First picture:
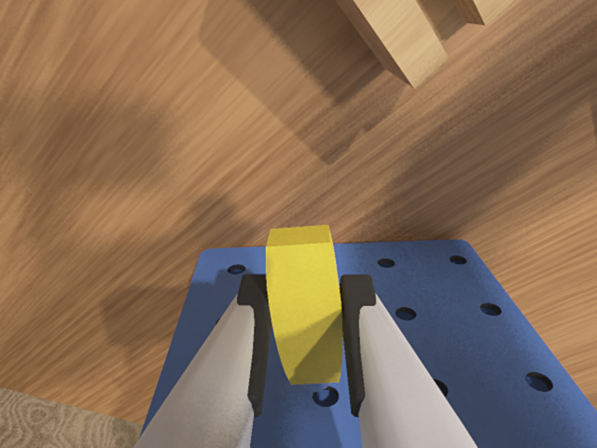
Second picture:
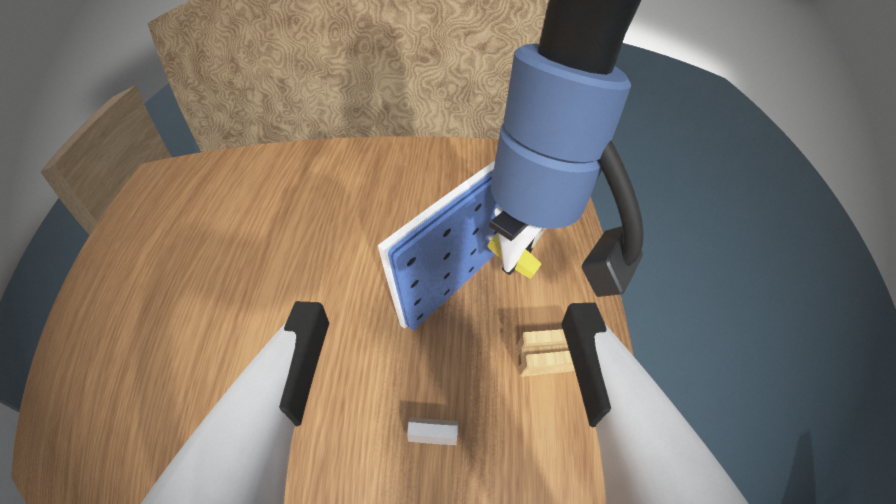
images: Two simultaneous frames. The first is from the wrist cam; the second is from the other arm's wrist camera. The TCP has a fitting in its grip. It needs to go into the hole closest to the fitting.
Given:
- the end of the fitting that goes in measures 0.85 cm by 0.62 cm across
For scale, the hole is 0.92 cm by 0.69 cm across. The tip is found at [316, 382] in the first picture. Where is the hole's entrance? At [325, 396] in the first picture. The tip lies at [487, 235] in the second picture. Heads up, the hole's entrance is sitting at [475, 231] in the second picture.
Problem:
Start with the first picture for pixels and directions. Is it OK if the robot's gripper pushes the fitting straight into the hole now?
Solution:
Not yet. Tilt the fitting's tail end 6 deg to the right and 9 deg nearer to the camera, pivoting on its tip. Turn it 4 deg anticlockwise, as seen from its tail end. Move the fitting 3 mm to the right and 1 mm further from the camera. Then push it straight in.

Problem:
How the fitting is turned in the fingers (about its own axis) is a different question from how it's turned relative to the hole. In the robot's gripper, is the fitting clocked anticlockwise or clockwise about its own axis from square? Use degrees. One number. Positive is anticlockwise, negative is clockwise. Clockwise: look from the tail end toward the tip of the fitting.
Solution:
0
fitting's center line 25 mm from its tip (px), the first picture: [309, 325]
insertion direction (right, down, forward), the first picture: [-0.01, 0.79, 0.61]
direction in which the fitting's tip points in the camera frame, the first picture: [0.09, 0.88, 0.47]
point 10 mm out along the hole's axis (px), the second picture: [484, 237]
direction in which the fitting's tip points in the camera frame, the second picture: [-0.77, -0.59, 0.23]
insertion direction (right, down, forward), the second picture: [-0.73, -0.55, 0.41]
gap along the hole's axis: 11 mm
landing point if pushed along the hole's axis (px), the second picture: [478, 229]
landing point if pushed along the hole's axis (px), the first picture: [315, 398]

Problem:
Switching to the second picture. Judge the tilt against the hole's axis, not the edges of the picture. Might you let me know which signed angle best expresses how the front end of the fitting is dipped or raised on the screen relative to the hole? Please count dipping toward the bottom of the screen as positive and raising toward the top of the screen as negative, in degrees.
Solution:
-2°

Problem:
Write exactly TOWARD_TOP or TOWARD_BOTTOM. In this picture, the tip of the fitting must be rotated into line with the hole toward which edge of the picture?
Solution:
TOWARD_BOTTOM
